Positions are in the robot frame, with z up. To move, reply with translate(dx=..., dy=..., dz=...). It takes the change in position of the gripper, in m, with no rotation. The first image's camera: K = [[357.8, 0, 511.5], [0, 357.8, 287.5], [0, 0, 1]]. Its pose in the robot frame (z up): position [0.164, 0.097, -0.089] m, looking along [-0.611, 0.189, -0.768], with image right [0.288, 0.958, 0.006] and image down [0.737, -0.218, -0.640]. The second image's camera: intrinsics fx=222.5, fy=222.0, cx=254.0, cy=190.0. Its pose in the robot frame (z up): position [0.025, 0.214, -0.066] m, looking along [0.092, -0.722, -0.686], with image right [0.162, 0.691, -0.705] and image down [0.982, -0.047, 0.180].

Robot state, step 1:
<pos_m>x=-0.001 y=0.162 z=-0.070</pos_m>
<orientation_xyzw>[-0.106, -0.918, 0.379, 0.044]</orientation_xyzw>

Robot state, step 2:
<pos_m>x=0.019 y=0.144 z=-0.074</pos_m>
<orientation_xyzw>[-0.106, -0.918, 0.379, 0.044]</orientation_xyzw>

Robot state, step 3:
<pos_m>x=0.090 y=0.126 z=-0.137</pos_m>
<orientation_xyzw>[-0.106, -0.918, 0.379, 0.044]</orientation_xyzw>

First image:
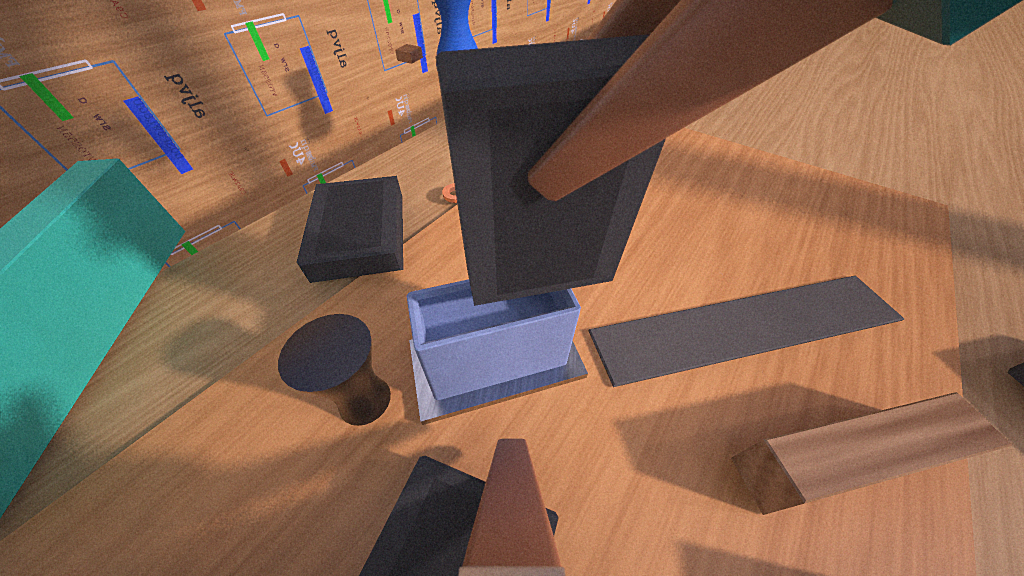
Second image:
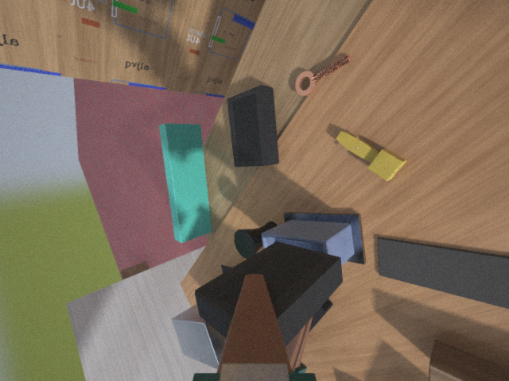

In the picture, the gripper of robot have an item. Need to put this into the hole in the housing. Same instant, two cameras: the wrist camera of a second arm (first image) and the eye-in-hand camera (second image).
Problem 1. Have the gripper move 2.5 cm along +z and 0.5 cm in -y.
translate(dx=0.000, dy=-0.005, dz=0.025)
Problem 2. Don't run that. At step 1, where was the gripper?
x=-0.001 y=0.162 z=-0.070
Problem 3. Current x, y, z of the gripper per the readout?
x=0.090 y=0.126 z=-0.137
